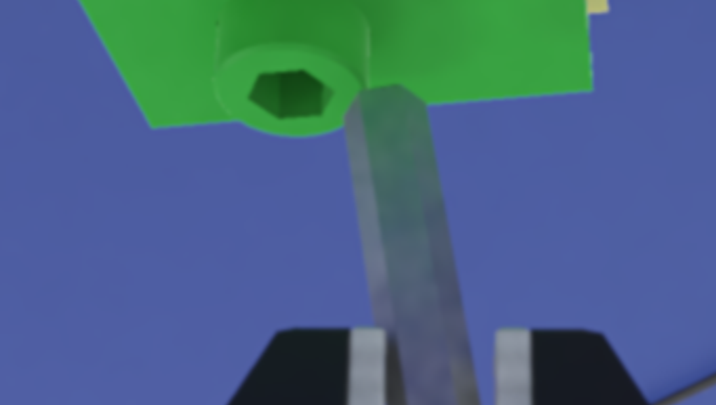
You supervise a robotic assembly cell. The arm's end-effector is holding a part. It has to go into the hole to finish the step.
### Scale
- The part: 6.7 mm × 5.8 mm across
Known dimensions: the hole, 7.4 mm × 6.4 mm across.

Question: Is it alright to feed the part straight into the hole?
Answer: Not yet. Tilt the part's back end 9 degrees left, pivoting on its tip. Turn it 3 degrees counterclockwise, as seen from its back end. Shift the part 7.4 mm left and 3.0 mm to the far side. Then guide it straight in.

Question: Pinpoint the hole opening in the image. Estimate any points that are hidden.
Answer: [291, 95]

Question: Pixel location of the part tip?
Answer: [383, 105]

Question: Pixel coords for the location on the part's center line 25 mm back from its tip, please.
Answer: [430, 387]

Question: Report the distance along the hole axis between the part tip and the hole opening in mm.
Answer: 2.7 mm

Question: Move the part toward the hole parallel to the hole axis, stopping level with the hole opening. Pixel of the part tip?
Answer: [384, 77]

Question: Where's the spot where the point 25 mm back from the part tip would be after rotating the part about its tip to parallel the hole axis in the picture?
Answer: [378, 392]
